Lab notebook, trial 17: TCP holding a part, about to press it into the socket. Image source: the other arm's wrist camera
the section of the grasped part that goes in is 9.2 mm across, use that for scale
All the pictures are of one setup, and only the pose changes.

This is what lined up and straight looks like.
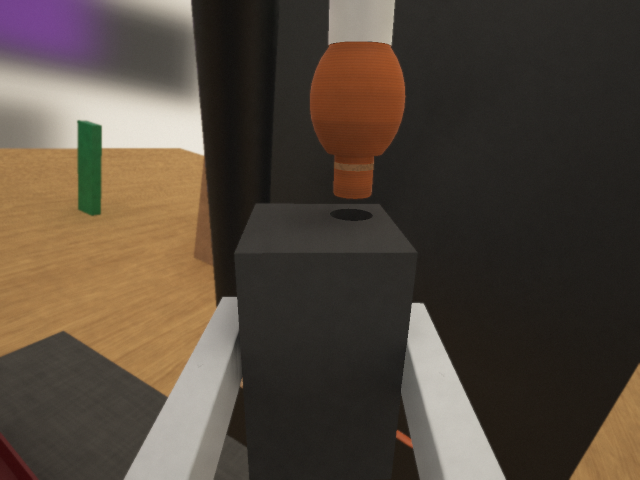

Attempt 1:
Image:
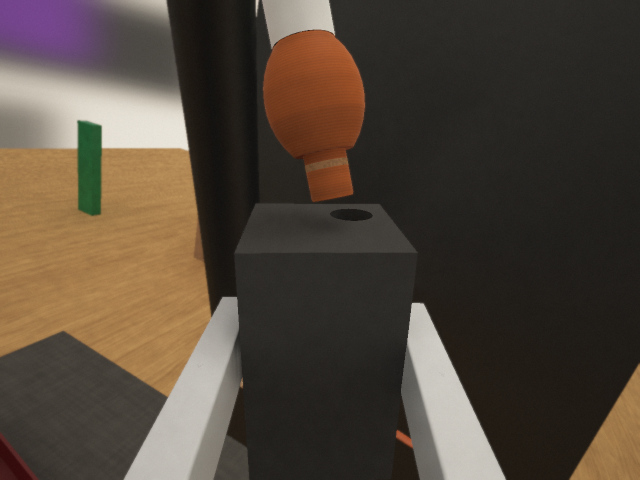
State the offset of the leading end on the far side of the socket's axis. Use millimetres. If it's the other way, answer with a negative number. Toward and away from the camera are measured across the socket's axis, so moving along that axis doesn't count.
-9.3
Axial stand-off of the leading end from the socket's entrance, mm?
6.3 mm
